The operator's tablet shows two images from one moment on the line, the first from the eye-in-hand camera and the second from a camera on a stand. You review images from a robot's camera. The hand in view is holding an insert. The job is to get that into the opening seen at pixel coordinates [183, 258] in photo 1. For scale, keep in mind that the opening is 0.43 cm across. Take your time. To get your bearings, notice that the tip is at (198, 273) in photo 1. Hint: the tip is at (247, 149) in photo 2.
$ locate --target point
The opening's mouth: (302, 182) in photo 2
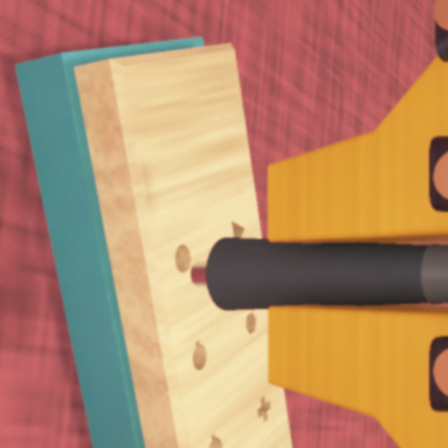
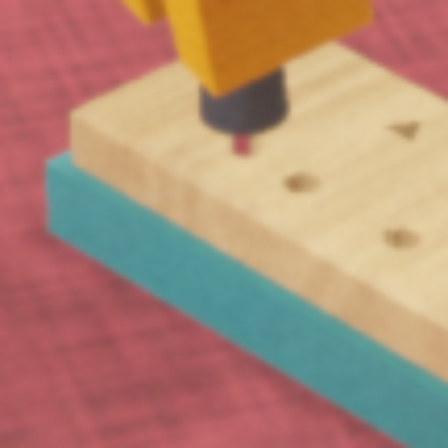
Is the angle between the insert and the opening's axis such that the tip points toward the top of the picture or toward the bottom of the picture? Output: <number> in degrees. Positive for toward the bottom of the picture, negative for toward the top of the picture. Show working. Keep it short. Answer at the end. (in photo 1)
Tip at (198, 273)
30 mm back along its center line: (412, 274)
If it were straight, that would be at (418, 273)
The difference has a component of 0.1 px toward the bottom of the picture
At about 8.81 px/mm, that's 0.1 / 8.81 = 0.0 mm
Its back end leans asin(0.0 / 30) = 0° that way
Answer: 0

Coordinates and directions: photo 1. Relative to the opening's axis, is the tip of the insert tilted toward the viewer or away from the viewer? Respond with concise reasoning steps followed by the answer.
Tip at (198, 273)
30 mm back along its center line: (412, 274)
If it were straight, that would be at (418, 273)
The difference has a component of 4.8 px toward the viewer
At about 3.09 px/mm, that's 4.8 / 3.09 = 1.6 mm
Its back end leans asin(1.6 / 30) = 3° that way, so its tip points away from the viewer
Answer: Away

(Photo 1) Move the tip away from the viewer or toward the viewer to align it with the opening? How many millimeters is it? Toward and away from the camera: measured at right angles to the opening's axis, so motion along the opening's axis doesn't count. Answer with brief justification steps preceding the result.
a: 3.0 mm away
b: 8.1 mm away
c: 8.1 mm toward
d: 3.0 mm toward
Photo 1: tip at (198, 273), opening at (183, 258)
Photo 2: tip at (247, 149), opening at (302, 182)
Let g be the gap along the axis, d the offset away from photo 1's camera, and s the offset downward in photo 1
s ≈ 2.2 mm
In photo 1 it looks 2.0 mm out along the axis: 0.82 g + 0.57 d - 0.01 s = 2.0
In photo 2 it looks -6.1 mm across the axis (right is positive): 0.88 d + 0.47 s = -6.1
Solving: g = 8.1 mm, d = -8.1 mm
Answer: b
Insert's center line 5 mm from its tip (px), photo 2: (244, 110)
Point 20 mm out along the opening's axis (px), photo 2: (302, 29)
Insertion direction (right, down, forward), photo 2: [-0.07, 0.86, 0.51]
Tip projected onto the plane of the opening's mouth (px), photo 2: (247, 210)
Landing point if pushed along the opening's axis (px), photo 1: (151, 273)
